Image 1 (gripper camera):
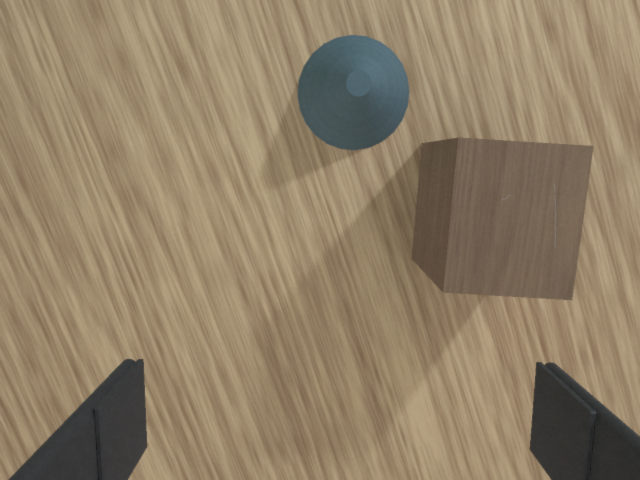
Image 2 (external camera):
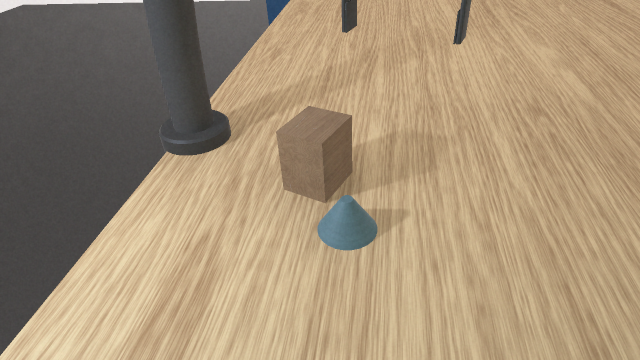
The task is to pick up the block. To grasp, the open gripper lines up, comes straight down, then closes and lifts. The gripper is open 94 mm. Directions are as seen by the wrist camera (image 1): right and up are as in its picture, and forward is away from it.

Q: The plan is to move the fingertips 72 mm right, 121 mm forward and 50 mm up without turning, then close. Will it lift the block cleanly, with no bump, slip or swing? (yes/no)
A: yes
